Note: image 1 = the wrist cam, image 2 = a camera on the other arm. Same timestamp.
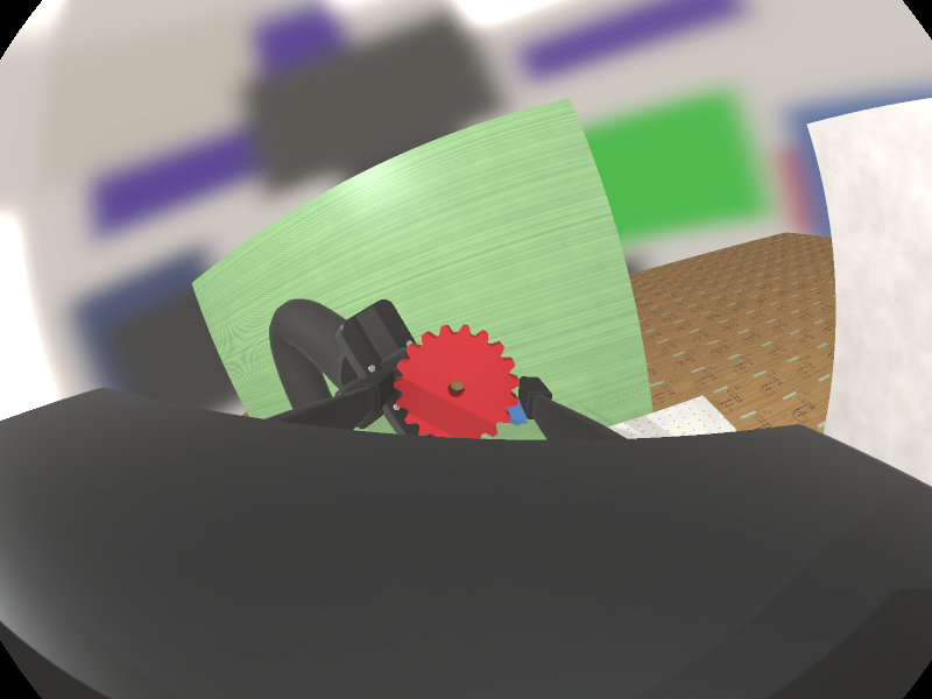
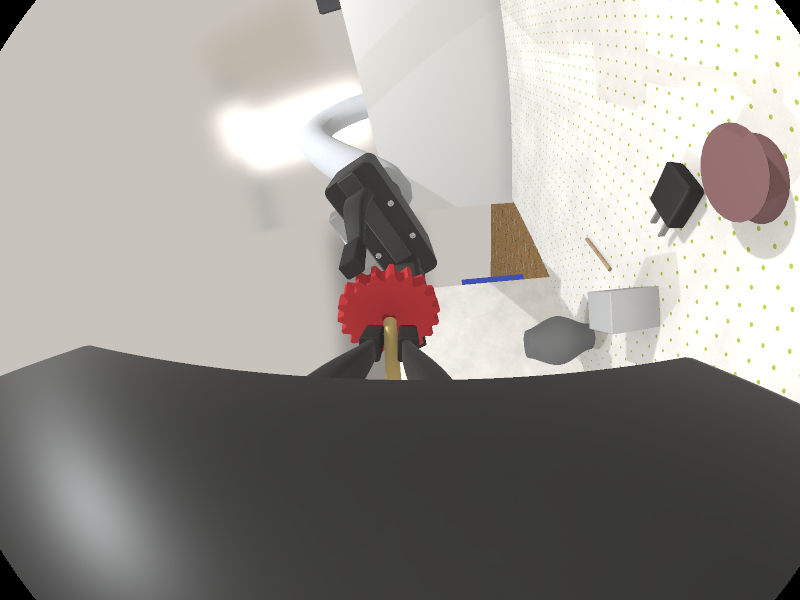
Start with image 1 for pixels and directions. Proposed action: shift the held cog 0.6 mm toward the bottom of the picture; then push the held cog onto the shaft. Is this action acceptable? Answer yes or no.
Yes. It's already straight, so go ahead.
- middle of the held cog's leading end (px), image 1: (457, 384)
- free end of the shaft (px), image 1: (457, 384)
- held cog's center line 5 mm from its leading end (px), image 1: (456, 386)
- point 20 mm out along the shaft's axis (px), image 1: (454, 396)
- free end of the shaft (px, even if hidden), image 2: (389, 320)
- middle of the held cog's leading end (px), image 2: (388, 318)
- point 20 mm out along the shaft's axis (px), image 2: (388, 297)
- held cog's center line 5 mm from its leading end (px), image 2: (388, 312)
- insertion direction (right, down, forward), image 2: [0.08, 0.60, -0.80]
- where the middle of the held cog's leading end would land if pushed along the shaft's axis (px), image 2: (388, 321)
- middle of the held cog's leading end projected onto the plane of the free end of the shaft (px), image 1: (457, 382)
